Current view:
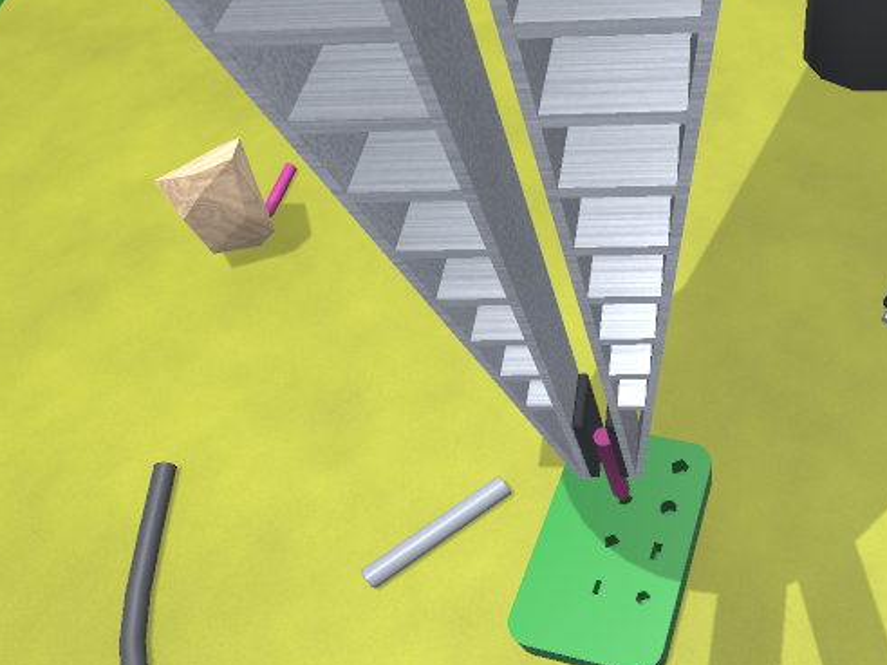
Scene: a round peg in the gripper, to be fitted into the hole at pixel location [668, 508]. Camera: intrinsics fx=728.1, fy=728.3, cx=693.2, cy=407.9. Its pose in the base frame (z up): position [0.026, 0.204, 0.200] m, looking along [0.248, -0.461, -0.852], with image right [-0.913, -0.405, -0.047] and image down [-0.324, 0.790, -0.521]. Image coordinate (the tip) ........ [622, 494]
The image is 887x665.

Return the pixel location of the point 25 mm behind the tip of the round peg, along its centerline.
[606, 444]
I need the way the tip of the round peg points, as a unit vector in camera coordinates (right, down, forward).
[0.05, 0.52, 0.85]
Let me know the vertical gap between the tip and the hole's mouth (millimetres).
29.5 mm
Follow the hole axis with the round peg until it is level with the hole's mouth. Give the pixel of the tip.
[636, 539]
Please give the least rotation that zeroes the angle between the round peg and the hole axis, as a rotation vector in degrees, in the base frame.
[0, 0, 0]
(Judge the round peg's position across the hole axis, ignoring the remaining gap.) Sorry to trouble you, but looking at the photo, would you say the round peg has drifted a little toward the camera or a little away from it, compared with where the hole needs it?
toward
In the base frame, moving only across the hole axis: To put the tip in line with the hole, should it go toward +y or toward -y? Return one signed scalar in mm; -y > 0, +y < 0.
11.8
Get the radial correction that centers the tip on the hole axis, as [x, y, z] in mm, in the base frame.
[-4.2, -11.8, 0.0]
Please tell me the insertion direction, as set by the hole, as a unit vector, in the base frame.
[0.00, 0.00, -1.00]
